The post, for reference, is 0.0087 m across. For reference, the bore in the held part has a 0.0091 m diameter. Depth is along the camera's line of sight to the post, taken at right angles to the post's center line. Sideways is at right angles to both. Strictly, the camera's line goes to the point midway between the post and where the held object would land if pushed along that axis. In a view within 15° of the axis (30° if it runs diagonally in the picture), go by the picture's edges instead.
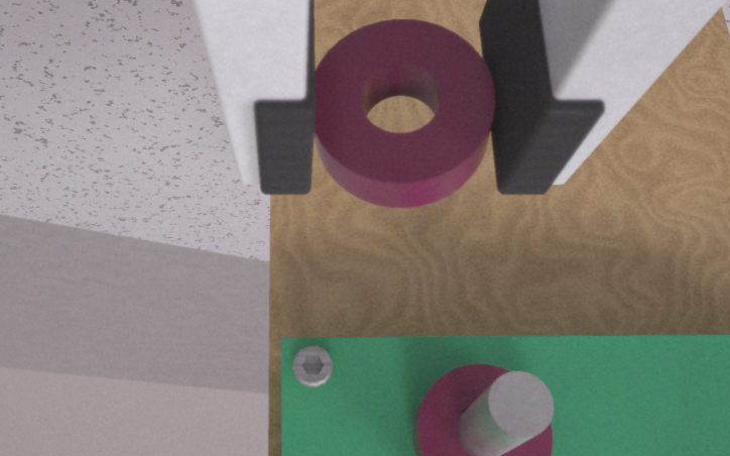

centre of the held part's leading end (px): (400, 128)
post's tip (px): (521, 403)
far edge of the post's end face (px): (534, 375)
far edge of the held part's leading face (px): (439, 61)
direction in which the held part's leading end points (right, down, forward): [0.13, 0.40, 0.91]
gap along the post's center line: 23.2 mm
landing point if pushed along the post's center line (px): (384, 202)
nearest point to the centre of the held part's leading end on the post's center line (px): (571, 365)
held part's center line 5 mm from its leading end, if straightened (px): (405, 108)

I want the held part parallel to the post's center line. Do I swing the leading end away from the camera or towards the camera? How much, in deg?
5 degrees towards

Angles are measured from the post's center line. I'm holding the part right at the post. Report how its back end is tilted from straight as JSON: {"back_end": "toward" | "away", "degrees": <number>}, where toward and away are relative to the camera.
{"back_end": "toward", "degrees": 5}

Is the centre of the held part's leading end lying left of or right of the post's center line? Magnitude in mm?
29.6 mm left

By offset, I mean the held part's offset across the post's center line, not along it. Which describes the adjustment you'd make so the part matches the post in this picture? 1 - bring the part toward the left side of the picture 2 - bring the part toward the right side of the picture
2

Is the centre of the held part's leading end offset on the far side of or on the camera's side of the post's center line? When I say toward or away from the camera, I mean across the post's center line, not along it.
far side

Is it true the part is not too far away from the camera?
No
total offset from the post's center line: 33.9 mm
